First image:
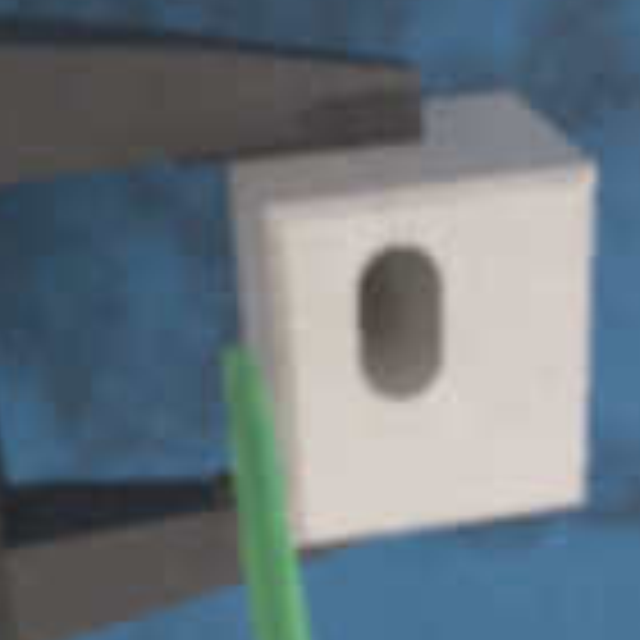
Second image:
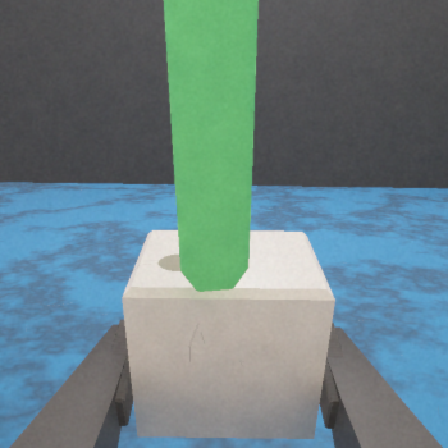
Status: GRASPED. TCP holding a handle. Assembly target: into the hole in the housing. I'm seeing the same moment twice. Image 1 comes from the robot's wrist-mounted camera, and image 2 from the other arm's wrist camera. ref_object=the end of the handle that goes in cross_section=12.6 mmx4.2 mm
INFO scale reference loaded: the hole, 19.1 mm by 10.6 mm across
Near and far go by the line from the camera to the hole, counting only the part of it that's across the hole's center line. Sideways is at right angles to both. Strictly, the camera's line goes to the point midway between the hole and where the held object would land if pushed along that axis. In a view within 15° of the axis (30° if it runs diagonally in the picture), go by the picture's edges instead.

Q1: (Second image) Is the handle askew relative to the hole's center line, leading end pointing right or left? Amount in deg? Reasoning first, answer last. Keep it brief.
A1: Leading end at x=215, y=287
30 mm back along its center line: x=212, y=112
If it were straight, that would be at x=215, y=109
The difference has a component of 3.3 px left
At about 6.57 px/mm, that's 3.3 / 6.57 = 0.5 mm
Its tail end leans asin(0.5 / 30) = 1° that way, so its leading end points right
=> 1° right

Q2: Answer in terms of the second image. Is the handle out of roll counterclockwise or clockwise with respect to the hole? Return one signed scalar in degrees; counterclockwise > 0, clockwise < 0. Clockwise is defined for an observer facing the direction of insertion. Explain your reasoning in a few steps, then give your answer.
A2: Across its leading end, its midline runs from x=195, y=288 to x=234, y=285
Matched to the hole, that would run from x=195, y=287 to x=235, y=287
So it's rolled about 9° counterclockwise
=> 9

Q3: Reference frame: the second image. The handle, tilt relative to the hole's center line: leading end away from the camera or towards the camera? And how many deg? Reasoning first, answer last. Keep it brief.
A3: If it were straight, the handle would be seen about 65° from end-on
It's seen about 60° from end-on
Its tail end leans 65 - 60 = 5° towards the camera, so its leading end points away from the camera
=> 5° away

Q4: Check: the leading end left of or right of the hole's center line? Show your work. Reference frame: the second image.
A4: Leading end at x=215, y=287, hole at x=200, y=262
Gap along the axis ≈ 3.0 mm
Pushed straight in, it lands at x=215, y=301
Its miss has a component of 14.5 px right
Scale that way ≈ 4.79 px/mm
Offset = 14.5 / 4.79 = 3.0 mm
=> right

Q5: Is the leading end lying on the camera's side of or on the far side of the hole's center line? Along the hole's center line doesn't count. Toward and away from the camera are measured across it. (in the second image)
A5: camera's side
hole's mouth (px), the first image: x=400, y=324
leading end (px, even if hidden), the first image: x=247, y=385
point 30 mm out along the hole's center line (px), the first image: x=458, y=419
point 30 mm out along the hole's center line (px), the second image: x=198, y=116
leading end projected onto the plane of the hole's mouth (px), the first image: x=243, y=376
